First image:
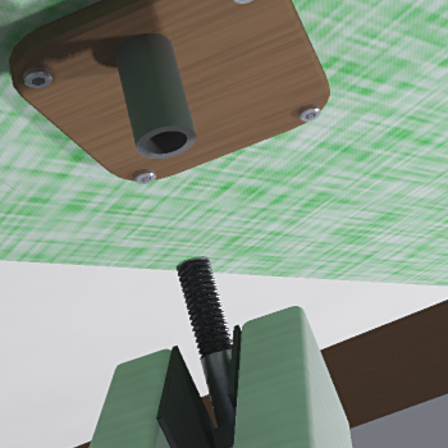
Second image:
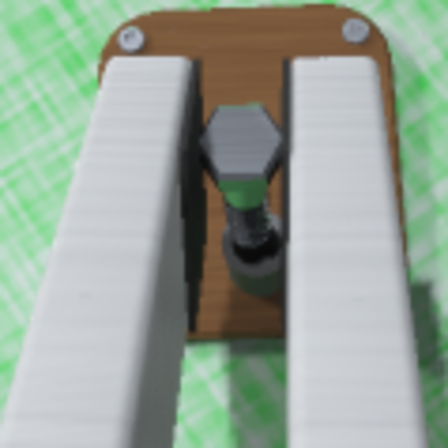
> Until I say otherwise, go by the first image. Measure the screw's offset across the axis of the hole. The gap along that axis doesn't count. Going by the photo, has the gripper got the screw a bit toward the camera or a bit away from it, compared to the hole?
A bit toward the camera, 2.5 mm.

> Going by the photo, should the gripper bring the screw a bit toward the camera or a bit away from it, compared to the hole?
A bit away from the camera, 2.5 mm.

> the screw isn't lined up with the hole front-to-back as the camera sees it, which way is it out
forward, toward the camera

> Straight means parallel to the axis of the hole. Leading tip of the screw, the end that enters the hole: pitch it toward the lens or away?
Away

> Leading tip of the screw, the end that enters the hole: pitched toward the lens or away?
Toward the lens

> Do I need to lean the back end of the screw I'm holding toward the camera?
Yes.
